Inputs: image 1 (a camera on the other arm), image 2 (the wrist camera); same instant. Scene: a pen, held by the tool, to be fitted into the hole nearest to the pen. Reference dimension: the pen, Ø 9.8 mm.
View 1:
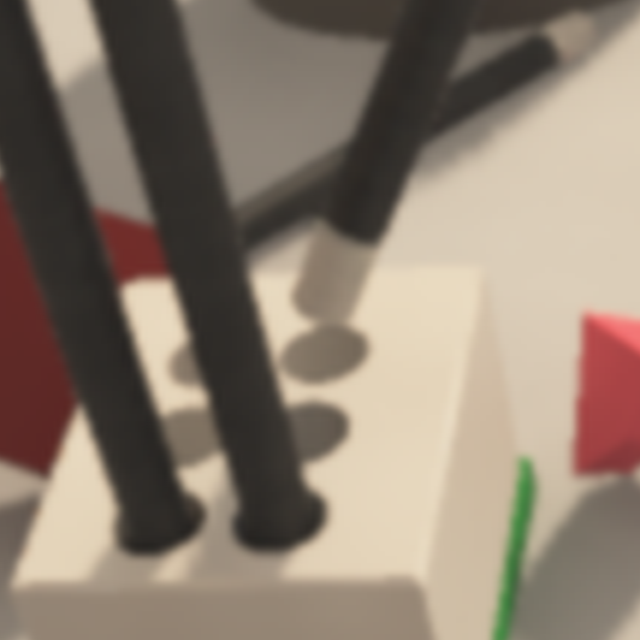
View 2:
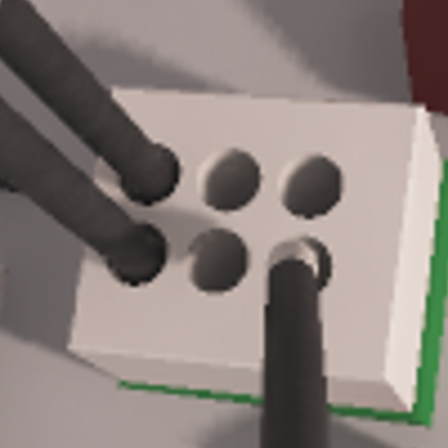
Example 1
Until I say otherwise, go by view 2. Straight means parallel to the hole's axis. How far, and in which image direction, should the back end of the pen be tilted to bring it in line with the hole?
10° to the left
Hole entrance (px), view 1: (324, 354)
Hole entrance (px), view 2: (299, 268)
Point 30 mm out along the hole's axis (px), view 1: (282, 187)
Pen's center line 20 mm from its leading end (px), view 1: (366, 193)
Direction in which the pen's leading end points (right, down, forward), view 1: [-0.36, 0.75, 0.56]
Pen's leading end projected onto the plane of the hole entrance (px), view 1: (329, 353)
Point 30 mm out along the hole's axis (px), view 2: (268, 229)
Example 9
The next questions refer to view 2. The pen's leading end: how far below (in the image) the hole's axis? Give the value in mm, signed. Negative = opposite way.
0.7
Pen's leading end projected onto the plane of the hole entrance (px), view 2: (299, 271)
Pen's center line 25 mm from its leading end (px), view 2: (292, 299)
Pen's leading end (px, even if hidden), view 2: (291, 262)
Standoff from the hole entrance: 7.7 mm
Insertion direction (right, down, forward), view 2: [0.20, 0.21, 0.96]
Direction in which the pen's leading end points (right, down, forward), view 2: [0.01, -0.30, 0.96]
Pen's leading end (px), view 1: (319, 312)
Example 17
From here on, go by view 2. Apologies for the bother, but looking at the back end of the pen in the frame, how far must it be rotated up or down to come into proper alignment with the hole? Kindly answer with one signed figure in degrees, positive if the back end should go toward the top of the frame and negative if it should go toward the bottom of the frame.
+30°
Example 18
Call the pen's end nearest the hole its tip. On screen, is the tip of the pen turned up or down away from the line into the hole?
up
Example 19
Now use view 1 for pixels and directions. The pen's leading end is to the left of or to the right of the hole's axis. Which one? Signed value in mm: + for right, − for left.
0.7
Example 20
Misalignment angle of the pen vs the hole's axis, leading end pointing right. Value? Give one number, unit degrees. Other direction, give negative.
-31
